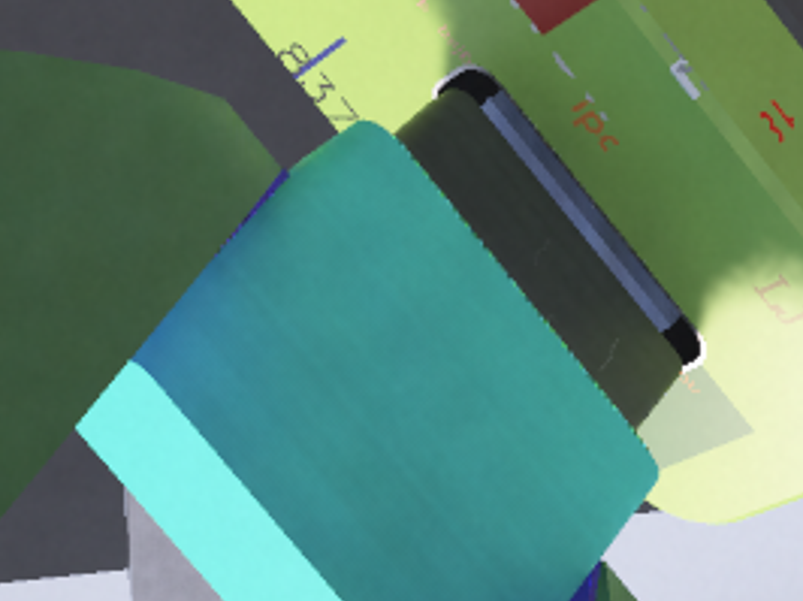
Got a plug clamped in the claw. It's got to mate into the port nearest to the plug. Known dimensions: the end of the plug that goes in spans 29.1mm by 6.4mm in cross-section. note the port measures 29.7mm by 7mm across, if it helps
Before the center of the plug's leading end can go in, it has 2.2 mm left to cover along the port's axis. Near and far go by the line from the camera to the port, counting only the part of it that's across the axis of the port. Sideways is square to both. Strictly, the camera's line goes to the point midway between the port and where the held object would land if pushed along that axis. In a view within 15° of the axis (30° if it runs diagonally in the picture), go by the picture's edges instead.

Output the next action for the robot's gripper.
It's lined up and straight, so push it straight in.

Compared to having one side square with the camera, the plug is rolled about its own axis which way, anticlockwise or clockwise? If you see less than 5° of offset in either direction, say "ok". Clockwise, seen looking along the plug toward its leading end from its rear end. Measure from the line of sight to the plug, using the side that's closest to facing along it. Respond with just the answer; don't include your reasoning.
Clockwise

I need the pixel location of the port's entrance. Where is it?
x=569, y=223

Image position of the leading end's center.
x=554, y=240

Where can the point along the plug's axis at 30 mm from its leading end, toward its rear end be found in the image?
x=323, y=486

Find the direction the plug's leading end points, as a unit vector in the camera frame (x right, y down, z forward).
[0.46, -0.48, 0.75]

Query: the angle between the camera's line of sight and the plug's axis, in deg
49°

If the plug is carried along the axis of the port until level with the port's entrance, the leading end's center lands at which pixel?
x=568, y=224
